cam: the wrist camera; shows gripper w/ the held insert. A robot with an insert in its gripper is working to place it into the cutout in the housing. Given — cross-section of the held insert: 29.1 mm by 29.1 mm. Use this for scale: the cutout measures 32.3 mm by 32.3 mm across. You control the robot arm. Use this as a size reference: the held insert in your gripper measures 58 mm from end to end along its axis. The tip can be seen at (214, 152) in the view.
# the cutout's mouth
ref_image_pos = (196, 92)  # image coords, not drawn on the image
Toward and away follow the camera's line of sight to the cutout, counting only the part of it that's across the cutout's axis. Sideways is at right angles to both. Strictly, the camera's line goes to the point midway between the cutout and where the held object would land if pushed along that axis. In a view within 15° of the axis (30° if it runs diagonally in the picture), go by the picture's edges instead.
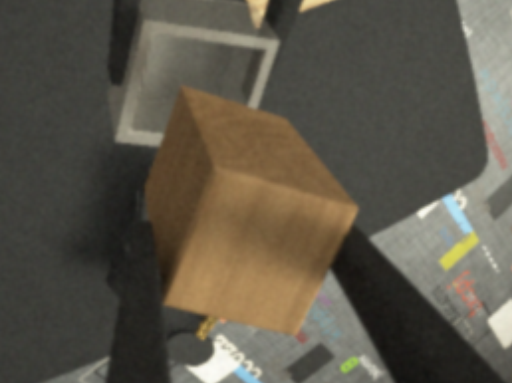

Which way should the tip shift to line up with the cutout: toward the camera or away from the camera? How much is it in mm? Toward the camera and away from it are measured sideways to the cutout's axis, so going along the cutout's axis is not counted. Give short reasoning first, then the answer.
Tip at (214, 152), cutout at (196, 92)
Gap along the axis ≈ 26.6 mm
Pushed straight in, it lands at (194, 99)
Its miss has a component of 5.9 px away from the camera
Scale that way ≈ 2.85 px/mm
Offset = 5.9 / 2.85 = 2.1 mm
Answer: Toward, 2.1 mm

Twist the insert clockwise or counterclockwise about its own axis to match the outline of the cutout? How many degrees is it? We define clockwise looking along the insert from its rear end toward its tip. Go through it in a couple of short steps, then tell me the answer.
Across its tip, its midline runs from (165, 137) to (261, 166)
Matched to the cutout, that would run from (163, 143) to (263, 160)
So it's rolled about 7° clockwise
Answer: Counterclockwise, 7°

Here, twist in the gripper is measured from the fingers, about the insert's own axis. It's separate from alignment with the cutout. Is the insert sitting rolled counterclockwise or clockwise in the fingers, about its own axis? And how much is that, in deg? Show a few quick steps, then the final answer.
Across its tip, its midline runs from (165, 137) to (261, 166)
Square in the fingers, that would run from (162, 156) to (265, 147)
So it's rolled about 23° clockwise
Answer: Clockwise, 23°

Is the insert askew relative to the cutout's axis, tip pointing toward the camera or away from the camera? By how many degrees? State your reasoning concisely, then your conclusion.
Tip at (214, 152)
50 mm back along its center line: (251, 239)
If it were straight, that would be at (264, 293)
The difference has a component of 47.3 px toward the camera
At about 3.25 px/mm, that's 47.3 / 3.25 = 14.6 mm
Its rear end leans asin(14.6 / 50) = 17° that way, so its tip points away from the camera
Answer: Away, 17°

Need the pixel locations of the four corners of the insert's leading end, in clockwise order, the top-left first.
(182, 88), (280, 119), (243, 211), (148, 184)

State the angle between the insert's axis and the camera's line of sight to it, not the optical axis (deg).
22°

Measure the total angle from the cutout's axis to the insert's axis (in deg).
17°
